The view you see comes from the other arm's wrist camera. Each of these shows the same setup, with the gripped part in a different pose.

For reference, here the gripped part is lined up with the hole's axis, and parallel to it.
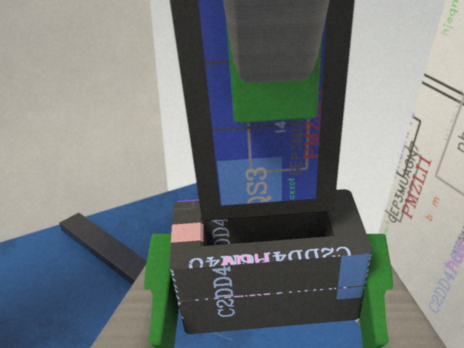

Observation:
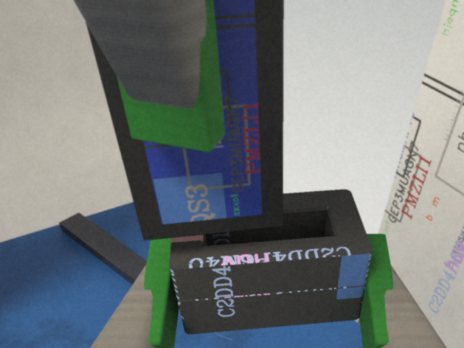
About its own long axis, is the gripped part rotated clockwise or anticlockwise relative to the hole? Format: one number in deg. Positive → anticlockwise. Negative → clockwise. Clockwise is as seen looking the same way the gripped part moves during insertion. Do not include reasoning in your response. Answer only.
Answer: 2
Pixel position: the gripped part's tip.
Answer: (213, 223)
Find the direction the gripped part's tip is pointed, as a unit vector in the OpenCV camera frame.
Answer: [0.02, 0.71, 0.70]

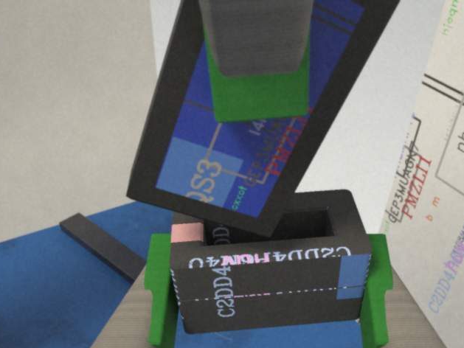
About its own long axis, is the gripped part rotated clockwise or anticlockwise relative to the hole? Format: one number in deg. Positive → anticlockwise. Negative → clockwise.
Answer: 0
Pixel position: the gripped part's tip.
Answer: (199, 209)
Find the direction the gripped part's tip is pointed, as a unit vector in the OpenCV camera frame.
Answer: [-0.40, 0.70, 0.58]

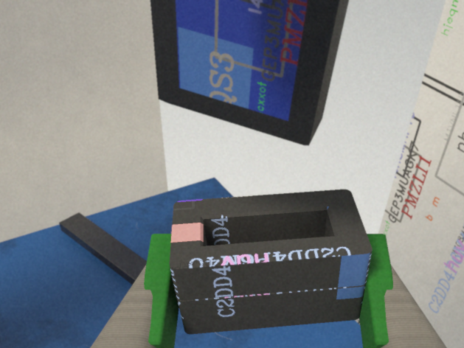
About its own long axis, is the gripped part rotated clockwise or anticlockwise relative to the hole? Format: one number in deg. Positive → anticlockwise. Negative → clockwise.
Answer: -25
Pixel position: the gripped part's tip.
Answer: (240, 114)
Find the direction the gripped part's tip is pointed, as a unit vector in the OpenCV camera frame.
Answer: [-0.10, 0.61, 0.78]

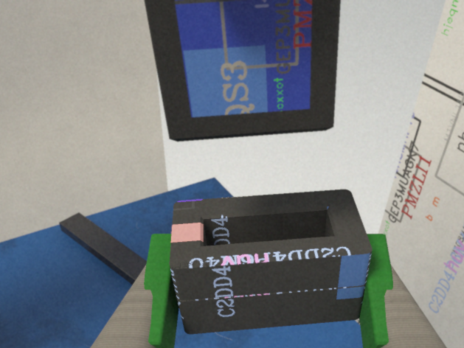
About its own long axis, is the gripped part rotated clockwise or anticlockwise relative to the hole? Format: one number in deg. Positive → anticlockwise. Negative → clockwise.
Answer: 0
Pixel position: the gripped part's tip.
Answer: (250, 128)
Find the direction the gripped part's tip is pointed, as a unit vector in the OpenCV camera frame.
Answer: [0.03, 0.76, 0.65]

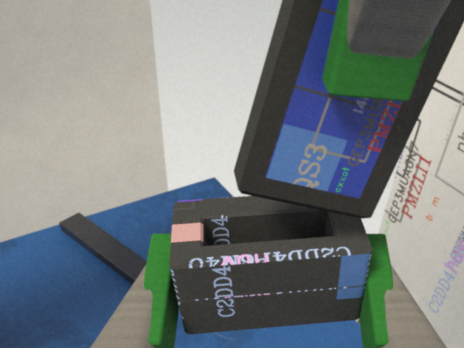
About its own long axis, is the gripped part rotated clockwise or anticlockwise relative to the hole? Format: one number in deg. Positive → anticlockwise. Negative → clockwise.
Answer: 2
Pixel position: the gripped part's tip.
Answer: (301, 199)
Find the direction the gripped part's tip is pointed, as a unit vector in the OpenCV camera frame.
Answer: [-0.30, 0.80, 0.52]

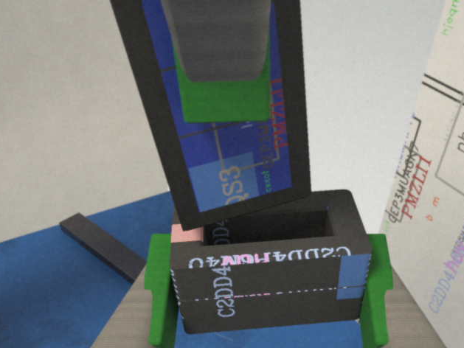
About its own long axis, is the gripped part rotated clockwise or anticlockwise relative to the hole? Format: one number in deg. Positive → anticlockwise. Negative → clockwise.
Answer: 12
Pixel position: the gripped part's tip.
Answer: (244, 205)
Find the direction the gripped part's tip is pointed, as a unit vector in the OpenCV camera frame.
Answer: [0.11, 0.69, 0.71]

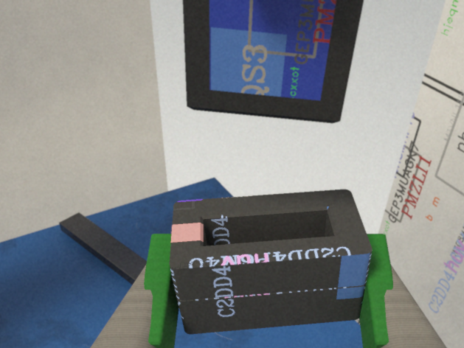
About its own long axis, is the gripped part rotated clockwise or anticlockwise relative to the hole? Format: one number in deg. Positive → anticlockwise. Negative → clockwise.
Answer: -8
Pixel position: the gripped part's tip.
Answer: (264, 109)
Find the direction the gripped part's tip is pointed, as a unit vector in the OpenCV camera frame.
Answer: [-0.08, 0.72, 0.69]
